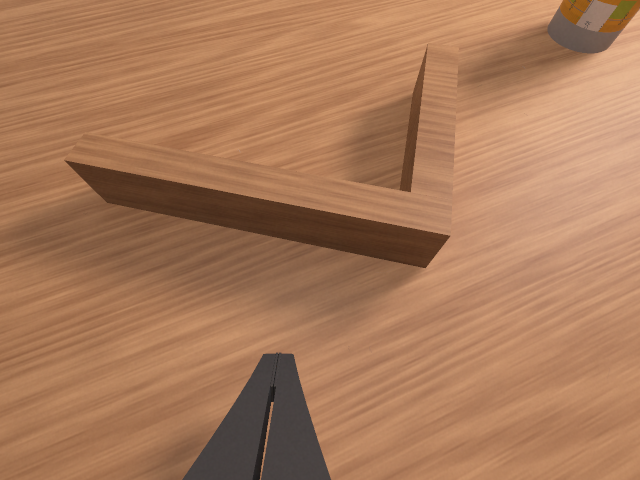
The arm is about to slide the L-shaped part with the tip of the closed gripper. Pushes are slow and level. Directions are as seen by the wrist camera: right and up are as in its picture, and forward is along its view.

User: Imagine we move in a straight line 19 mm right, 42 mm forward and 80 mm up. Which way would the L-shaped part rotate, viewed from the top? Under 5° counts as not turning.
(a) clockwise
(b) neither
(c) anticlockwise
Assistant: b
